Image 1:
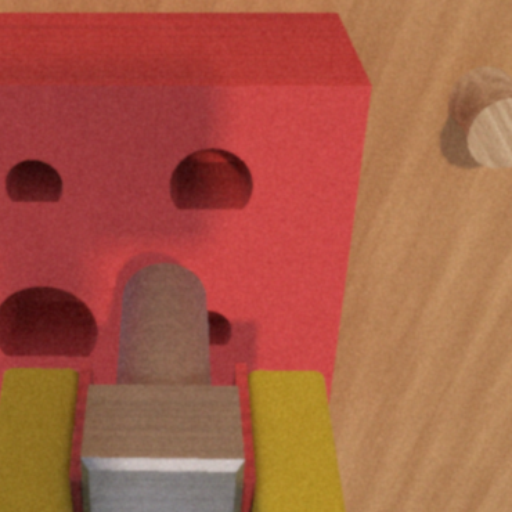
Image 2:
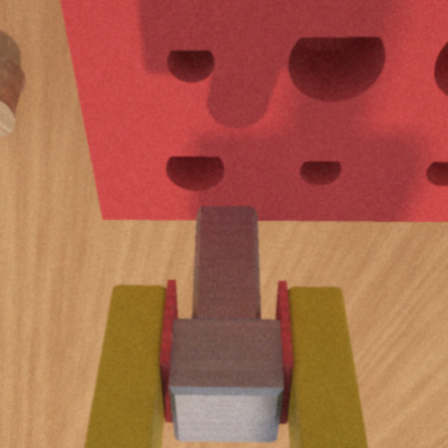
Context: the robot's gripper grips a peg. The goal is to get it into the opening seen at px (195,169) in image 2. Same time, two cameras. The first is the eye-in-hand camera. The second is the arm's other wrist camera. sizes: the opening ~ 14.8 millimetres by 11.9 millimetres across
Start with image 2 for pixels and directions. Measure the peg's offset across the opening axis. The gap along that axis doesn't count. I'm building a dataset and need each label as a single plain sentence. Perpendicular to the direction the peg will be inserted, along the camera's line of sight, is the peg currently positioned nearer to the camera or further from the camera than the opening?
It is positioned nearer to the camera.
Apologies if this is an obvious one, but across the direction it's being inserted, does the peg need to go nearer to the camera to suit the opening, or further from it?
further
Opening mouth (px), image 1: (211, 186)
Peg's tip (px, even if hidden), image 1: (164, 295)
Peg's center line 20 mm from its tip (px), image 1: (163, 371)
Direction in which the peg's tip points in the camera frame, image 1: [0.03, -0.58, 0.81]
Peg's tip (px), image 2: (226, 215)
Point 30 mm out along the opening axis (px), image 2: (190, 261)
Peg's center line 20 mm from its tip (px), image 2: (226, 287)
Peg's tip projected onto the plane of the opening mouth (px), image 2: (227, 145)
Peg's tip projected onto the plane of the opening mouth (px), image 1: (165, 226)
